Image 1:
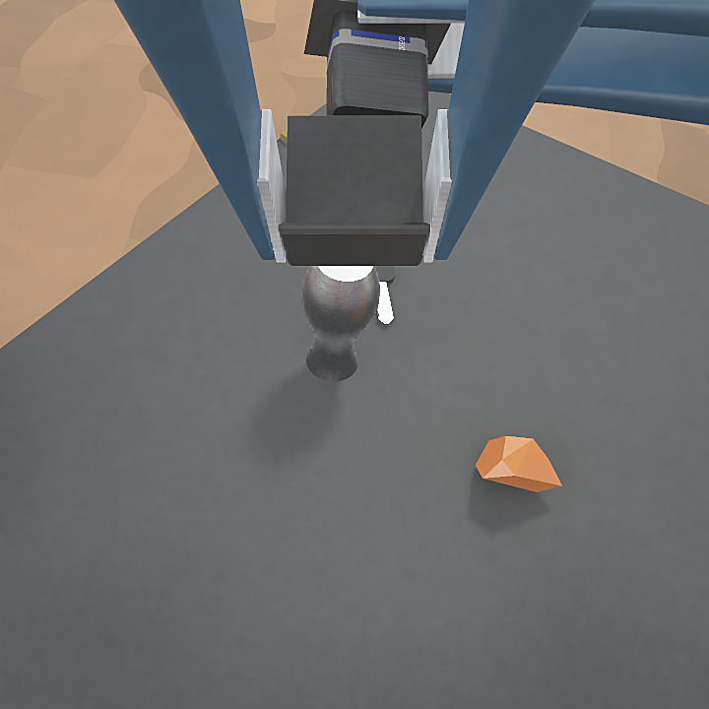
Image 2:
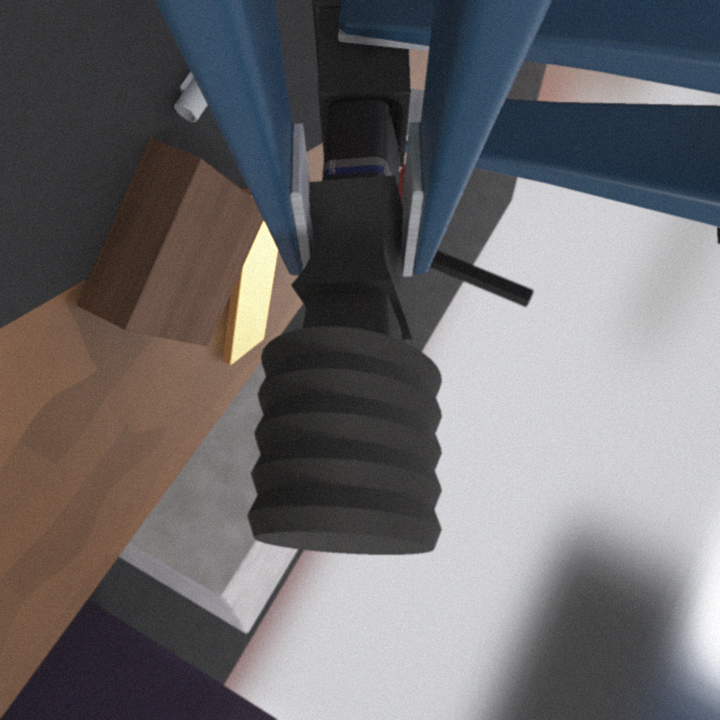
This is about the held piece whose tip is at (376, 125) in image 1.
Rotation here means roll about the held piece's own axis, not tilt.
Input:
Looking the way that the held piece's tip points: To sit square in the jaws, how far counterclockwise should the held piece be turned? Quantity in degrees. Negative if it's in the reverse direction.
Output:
-11
